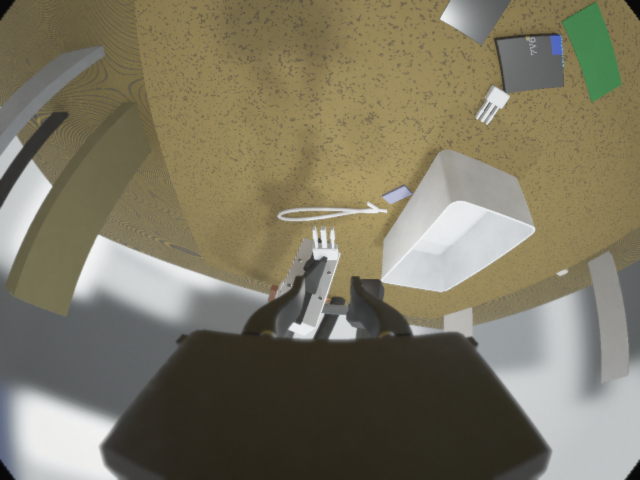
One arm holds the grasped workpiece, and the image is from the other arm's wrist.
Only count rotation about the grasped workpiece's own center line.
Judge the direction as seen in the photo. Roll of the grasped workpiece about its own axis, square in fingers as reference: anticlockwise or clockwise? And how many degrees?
Anticlockwise, 13°
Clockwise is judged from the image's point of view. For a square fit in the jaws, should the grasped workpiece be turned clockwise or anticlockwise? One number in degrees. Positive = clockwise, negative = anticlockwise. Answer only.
13
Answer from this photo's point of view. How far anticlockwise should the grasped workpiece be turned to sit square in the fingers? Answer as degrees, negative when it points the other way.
-13
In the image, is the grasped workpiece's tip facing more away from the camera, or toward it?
Toward
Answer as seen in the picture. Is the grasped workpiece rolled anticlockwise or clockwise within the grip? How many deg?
Anticlockwise, 13°
